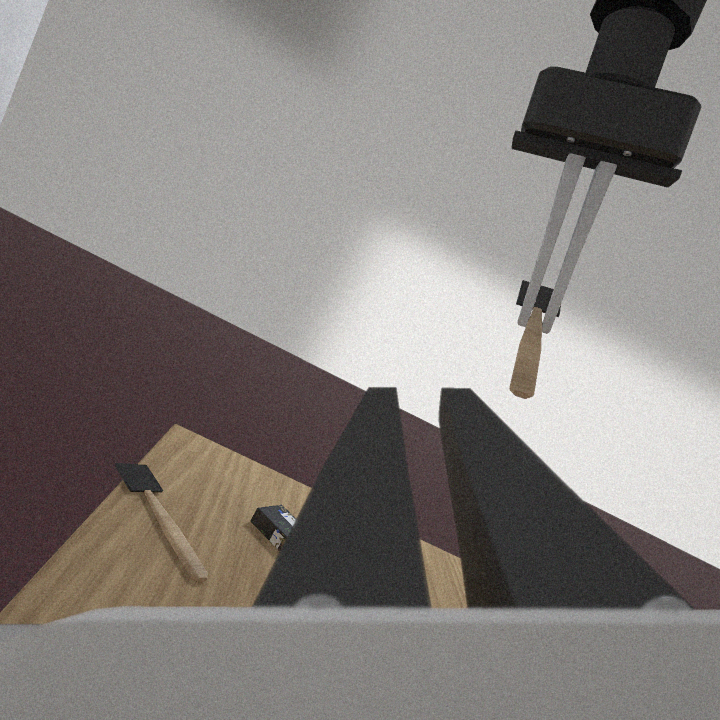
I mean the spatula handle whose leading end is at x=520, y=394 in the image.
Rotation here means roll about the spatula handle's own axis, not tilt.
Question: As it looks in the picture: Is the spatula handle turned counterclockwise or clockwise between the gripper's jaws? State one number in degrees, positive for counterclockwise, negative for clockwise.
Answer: 0
